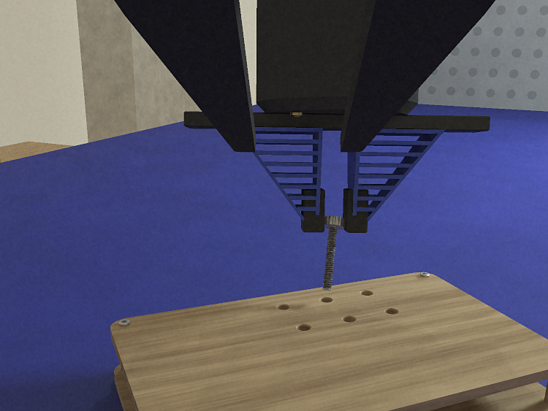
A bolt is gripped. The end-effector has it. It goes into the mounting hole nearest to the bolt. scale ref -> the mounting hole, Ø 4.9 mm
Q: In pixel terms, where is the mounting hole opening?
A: (326, 299)

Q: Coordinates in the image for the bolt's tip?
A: (326, 290)

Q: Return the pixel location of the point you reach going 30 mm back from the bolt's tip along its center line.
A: (333, 220)

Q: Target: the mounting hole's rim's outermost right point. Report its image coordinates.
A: (331, 299)

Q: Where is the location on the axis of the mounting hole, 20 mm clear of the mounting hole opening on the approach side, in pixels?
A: (328, 255)

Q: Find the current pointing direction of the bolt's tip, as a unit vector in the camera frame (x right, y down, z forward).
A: [-0.11, 0.97, -0.21]

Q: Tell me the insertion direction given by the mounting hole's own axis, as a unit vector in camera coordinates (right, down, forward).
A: [-0.02, 0.95, 0.32]

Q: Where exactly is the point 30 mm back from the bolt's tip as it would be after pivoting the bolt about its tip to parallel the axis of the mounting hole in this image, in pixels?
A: (330, 221)

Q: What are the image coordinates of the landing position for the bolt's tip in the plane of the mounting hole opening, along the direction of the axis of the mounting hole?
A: (326, 302)

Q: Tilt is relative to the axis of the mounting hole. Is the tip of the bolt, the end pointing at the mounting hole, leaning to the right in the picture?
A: No

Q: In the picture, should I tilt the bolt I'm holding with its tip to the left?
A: No

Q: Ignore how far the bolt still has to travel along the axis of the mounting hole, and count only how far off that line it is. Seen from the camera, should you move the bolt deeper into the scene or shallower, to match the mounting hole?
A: Deeper

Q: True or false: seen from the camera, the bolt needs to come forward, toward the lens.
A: False

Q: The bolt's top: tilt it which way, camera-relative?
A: Toward the camera.

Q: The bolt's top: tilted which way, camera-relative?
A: Away from the camera.
